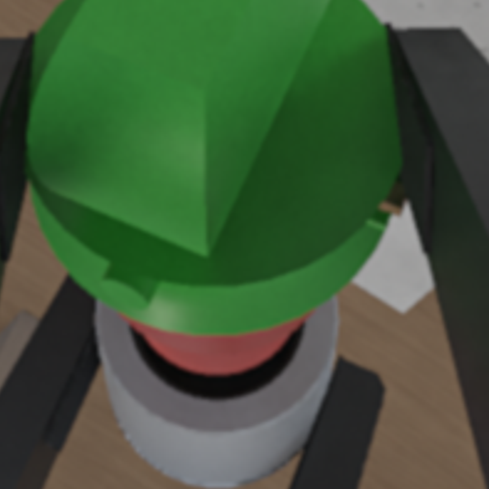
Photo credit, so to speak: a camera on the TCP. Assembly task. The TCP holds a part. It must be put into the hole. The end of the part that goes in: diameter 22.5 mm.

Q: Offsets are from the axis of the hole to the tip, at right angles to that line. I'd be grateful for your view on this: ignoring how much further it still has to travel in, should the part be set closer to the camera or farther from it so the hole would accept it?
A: farther
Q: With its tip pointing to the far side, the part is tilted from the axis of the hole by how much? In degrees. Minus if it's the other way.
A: 0.0
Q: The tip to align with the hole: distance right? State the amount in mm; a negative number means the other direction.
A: 0.0
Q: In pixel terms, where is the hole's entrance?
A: (216, 310)
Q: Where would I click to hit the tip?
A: (216, 296)
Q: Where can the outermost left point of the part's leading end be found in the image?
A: (141, 296)
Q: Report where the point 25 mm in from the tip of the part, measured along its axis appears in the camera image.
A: (214, 213)
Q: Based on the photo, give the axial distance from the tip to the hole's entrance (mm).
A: 10.4
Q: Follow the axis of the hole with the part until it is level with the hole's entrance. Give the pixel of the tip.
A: (216, 325)
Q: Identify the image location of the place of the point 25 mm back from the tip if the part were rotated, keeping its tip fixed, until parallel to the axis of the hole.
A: (215, 213)
